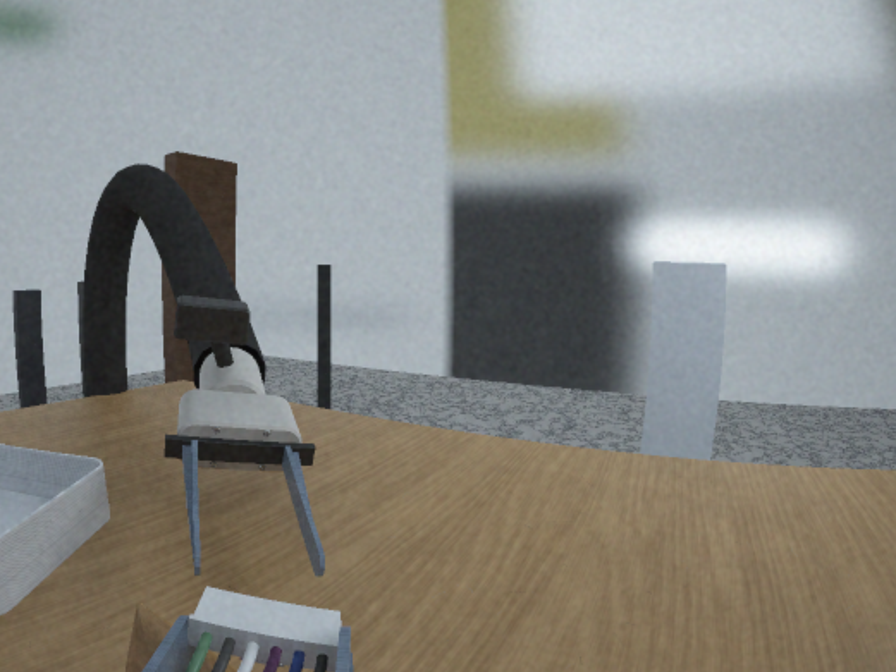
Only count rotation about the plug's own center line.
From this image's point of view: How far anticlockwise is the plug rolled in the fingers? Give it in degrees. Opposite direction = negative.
-11
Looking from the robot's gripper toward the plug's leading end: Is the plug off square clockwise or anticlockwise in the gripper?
clockwise
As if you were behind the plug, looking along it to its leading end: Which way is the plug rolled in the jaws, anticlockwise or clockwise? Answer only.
clockwise
